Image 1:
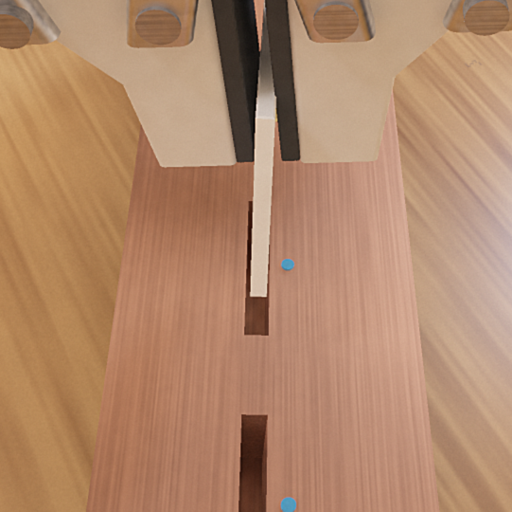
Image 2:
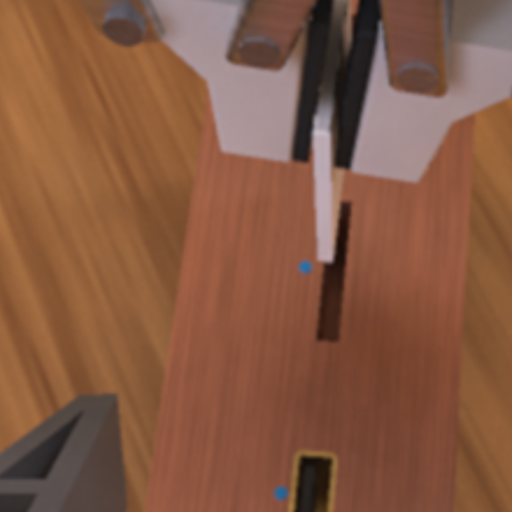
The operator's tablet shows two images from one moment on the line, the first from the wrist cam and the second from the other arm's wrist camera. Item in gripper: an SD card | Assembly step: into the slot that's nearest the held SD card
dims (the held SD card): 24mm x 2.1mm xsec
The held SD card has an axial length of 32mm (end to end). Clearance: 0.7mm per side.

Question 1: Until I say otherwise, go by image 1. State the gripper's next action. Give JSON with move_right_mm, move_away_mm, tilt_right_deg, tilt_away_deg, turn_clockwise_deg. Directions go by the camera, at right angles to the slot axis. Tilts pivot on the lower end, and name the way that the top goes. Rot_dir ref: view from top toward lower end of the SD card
{"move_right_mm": -0.2, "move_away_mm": 4.7, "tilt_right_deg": 2, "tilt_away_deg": -2, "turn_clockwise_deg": -2}

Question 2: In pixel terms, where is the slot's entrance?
(258, 264)

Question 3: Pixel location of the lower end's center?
(262, 228)

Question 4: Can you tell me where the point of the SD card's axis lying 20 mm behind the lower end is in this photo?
(266, 123)

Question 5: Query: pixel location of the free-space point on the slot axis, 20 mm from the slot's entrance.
(265, 178)

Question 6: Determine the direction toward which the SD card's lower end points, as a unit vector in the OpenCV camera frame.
[-0.09, 0.72, 0.69]

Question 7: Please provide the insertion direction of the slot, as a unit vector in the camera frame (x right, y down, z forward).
[-0.12, 0.69, 0.72]

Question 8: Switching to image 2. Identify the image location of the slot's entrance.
(334, 269)

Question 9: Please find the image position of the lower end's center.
(334, 190)

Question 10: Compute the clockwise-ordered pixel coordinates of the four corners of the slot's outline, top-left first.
(330, 200), (352, 201), (339, 342), (315, 340)

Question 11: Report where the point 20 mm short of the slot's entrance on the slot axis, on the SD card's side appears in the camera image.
(329, 197)

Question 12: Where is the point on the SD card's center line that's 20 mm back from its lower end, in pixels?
(333, 109)

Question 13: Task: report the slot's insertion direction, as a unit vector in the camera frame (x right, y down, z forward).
[0.04, 0.38, 0.93]

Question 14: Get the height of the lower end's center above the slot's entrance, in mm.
15 mm

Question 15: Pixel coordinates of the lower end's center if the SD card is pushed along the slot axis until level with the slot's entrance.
(337, 243)

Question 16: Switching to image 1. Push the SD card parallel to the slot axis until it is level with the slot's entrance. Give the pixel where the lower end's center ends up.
(256, 289)

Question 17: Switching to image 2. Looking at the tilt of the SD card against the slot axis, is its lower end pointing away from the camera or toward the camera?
Away
